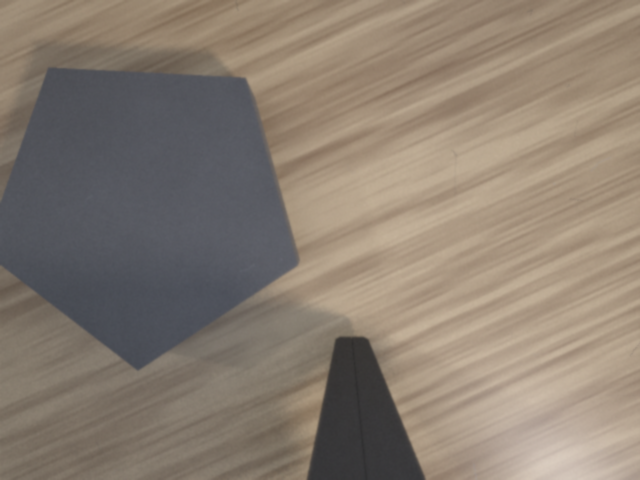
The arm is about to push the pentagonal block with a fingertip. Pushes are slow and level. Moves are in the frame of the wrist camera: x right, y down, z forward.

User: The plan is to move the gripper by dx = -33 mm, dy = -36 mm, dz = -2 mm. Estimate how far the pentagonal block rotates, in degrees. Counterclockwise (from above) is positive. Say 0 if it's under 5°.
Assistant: 16
